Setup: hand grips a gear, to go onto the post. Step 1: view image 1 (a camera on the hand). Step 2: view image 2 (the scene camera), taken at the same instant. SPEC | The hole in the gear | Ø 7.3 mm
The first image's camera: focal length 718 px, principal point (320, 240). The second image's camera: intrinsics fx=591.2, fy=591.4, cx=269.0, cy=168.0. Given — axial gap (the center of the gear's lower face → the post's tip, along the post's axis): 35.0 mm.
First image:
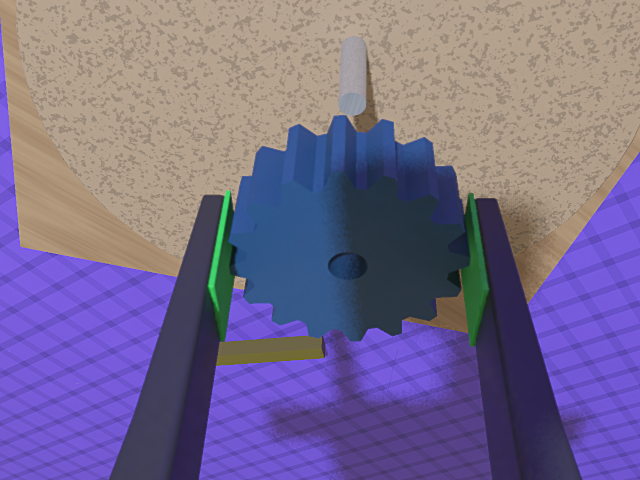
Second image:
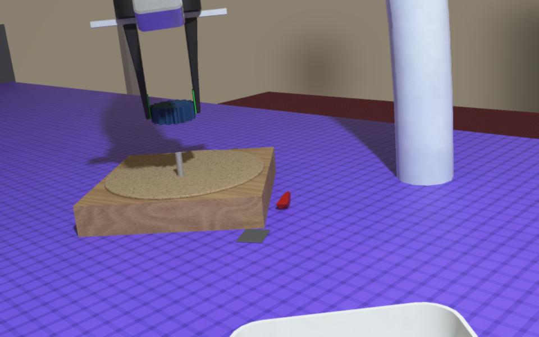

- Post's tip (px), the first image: (352, 104)
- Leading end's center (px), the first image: (349, 208)
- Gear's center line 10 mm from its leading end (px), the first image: (348, 243)
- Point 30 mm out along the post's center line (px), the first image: (349, 190)
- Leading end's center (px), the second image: (173, 119)
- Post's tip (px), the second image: (178, 152)
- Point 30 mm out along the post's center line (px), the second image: (174, 124)
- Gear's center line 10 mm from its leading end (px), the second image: (172, 110)
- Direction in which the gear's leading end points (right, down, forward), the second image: [0.08, 0.95, 0.32]
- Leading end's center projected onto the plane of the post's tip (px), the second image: (178, 152)
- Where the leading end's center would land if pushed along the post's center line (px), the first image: (352, 105)

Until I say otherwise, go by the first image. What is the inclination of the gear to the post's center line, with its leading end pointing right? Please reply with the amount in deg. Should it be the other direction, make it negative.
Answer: 0

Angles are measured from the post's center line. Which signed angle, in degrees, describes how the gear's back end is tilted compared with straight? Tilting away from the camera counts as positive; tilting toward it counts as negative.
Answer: -2°

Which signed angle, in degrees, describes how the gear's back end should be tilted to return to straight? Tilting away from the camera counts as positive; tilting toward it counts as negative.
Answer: +2°
